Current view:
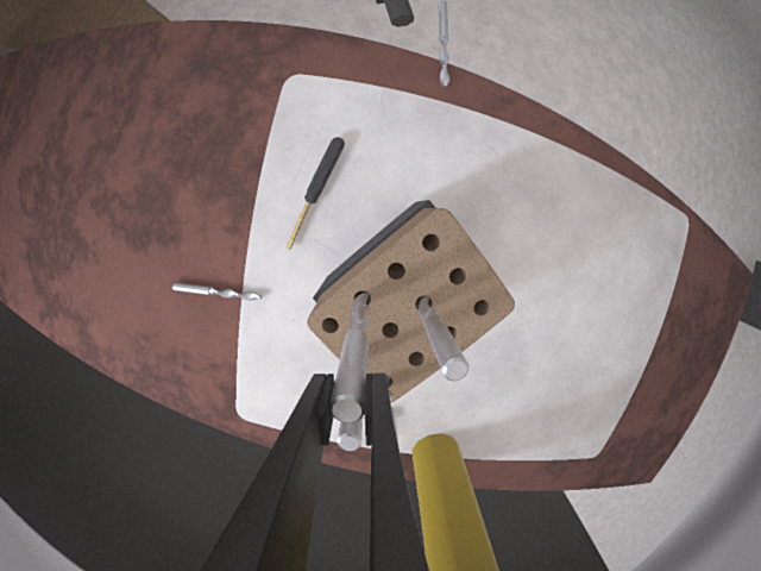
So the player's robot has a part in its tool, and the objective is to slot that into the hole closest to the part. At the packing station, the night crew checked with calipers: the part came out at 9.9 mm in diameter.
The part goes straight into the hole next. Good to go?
Yes. It's lined up and straight, so slide it straight in.
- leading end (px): (362, 299)
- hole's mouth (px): (362, 299)
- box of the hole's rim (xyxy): [353, 290, 371, 307]
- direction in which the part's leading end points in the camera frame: [-0.01, -0.23, 0.97]
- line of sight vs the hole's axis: 16°
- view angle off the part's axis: 16°

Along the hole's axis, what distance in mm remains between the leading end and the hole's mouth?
Unclear at this size: roughly 0 to 4 mm. A closer look would settle it.
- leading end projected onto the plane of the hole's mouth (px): (362, 299)
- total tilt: 0°
